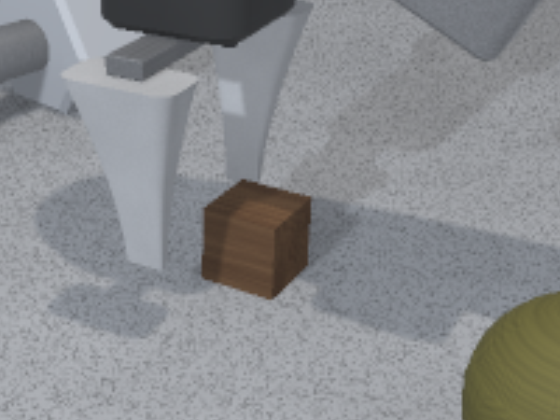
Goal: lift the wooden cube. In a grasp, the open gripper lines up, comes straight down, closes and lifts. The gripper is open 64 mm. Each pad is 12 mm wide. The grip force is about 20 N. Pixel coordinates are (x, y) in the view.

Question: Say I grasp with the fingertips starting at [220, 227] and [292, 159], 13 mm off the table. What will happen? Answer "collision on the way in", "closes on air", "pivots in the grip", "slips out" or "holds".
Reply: collision on the way in
